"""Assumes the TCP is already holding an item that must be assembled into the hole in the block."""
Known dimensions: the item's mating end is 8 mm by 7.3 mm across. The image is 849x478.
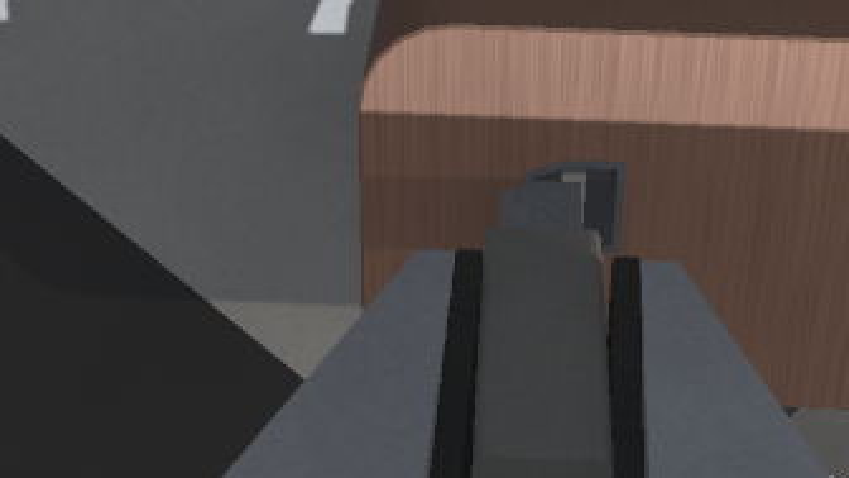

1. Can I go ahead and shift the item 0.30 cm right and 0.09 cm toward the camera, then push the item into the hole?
Not yet. Swing the item's rear end 2 degrees away from the camera, pivoting on its tip. Then make that move, and slide it straight in.
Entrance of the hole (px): x=572, y=206
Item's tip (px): x=540, y=216
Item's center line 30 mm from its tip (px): x=540, y=402
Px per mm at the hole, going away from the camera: 9.0
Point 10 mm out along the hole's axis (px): x=572, y=265
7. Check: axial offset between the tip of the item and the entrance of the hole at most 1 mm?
Yes
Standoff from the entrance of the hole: 0.04 cm
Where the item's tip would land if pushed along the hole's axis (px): x=540, y=214
